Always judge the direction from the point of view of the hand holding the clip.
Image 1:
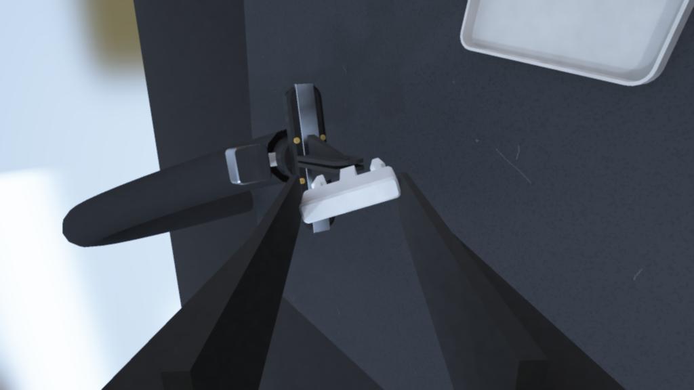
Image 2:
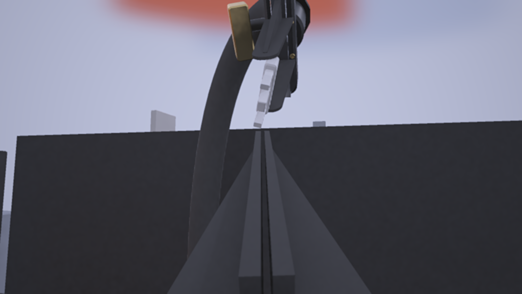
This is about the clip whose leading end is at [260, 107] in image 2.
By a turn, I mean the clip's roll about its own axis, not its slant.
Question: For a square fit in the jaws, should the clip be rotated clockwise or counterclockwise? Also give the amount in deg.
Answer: clockwise, 15.5 degrees

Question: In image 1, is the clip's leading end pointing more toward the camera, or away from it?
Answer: away
